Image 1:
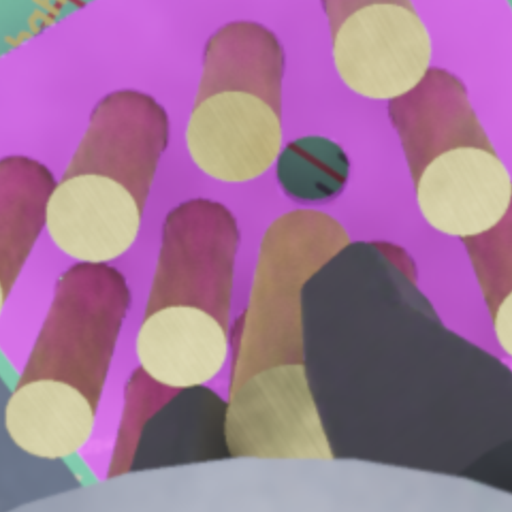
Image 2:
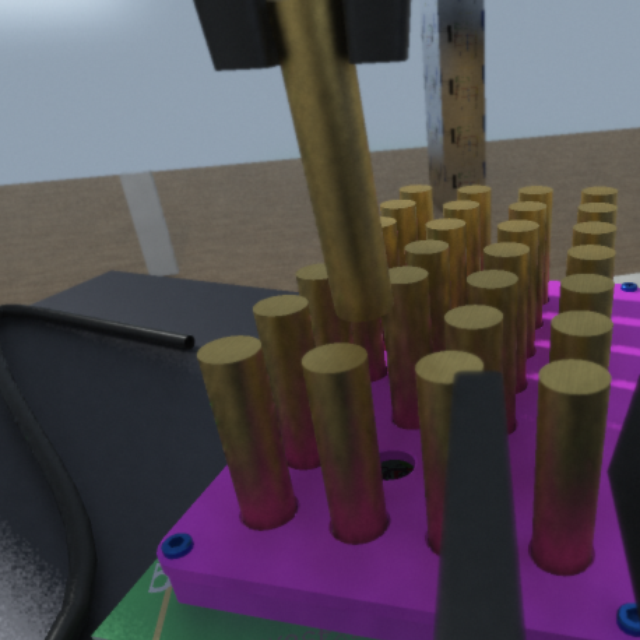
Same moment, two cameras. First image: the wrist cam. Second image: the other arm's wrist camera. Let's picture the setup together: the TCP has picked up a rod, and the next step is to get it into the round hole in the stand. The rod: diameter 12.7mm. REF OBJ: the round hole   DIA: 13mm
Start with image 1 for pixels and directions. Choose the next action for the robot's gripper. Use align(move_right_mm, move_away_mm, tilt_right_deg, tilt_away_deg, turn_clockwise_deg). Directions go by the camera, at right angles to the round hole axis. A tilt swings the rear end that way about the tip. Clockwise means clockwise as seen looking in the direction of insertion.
align(1.8, 3.9, 2, 6, 0)
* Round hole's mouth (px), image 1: (313, 172)
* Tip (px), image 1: (305, 253)
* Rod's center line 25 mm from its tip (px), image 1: (301, 314)
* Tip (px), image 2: (364, 306)
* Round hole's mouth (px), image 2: (390, 463)
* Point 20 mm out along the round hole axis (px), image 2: (383, 397)
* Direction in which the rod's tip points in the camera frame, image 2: [0.09, 0.79, 0.61]
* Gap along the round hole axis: 46 mm
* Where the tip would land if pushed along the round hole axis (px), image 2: (384, 473)
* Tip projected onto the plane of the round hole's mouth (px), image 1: (301, 151)
